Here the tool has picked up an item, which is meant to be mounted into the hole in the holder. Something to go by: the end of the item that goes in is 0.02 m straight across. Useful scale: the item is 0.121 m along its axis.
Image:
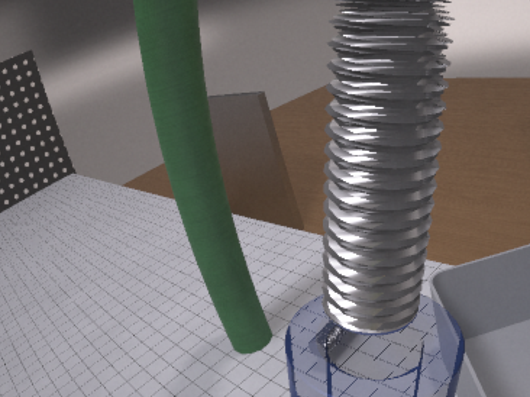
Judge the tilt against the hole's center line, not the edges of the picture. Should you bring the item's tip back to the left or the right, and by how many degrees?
The right, 2°
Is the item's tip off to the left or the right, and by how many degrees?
The left, 2°
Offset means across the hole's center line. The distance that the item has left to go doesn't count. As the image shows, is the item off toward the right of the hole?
No
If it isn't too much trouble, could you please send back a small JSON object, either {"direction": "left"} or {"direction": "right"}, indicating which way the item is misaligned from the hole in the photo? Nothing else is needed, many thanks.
{"direction": "left"}
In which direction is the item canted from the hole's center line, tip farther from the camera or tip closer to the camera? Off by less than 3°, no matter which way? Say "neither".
neither
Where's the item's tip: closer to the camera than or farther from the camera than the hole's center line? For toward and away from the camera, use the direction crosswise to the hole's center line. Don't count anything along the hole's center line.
Farther
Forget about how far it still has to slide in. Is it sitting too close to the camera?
No
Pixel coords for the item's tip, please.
(370, 306)
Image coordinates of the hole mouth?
(375, 336)
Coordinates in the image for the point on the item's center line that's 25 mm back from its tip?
(379, 194)
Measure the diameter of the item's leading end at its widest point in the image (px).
89
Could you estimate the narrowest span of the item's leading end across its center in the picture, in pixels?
55
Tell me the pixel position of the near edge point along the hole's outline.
(373, 372)
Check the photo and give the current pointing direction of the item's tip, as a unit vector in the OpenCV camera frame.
[-0.05, 0.89, 0.46]
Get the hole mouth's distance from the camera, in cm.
10.1 cm
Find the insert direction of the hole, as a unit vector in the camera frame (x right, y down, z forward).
[-0.02, 0.88, 0.47]
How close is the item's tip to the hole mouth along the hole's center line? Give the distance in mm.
6 mm
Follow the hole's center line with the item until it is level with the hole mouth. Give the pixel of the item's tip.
(369, 326)
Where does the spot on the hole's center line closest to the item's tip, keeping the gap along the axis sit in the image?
(376, 316)
